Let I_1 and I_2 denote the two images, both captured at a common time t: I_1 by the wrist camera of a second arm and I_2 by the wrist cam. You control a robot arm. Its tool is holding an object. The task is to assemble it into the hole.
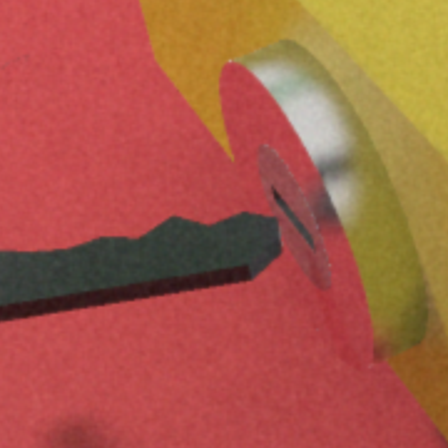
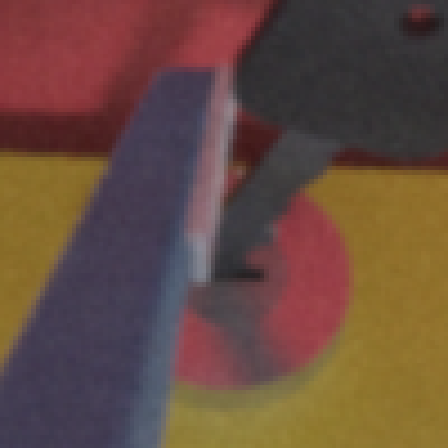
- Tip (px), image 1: [280, 234]
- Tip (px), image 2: [217, 266]
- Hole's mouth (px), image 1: [293, 218]
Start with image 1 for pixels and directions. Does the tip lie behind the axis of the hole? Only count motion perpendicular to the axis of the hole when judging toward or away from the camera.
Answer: No
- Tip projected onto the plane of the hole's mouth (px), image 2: [216, 275]
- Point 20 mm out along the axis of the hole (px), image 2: [236, 179]
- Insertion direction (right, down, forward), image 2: [-0.09, 0.72, 0.69]
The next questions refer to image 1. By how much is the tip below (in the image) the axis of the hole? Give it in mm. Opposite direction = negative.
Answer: 1
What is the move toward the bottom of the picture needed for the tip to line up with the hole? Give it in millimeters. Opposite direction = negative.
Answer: -1
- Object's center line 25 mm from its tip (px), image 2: [301, 159]
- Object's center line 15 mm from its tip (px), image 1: [112, 262]
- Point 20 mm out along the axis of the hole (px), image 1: [87, 308]
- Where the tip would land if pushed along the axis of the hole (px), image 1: [301, 225]
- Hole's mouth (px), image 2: [230, 272]
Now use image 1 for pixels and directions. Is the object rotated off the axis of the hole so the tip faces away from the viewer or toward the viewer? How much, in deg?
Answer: 15° toward
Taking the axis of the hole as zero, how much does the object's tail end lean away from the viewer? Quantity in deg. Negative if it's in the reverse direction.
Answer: 15
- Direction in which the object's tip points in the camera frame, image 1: [0.98, -0.16, 0.09]
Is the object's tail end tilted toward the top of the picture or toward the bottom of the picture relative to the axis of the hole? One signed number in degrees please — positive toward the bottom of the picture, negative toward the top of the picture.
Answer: -15
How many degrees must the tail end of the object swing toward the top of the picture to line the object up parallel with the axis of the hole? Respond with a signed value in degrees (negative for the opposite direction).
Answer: -15
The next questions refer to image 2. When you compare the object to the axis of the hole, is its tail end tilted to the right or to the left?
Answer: Right
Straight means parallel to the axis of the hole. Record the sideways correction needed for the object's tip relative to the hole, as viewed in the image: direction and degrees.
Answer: Right, 21°
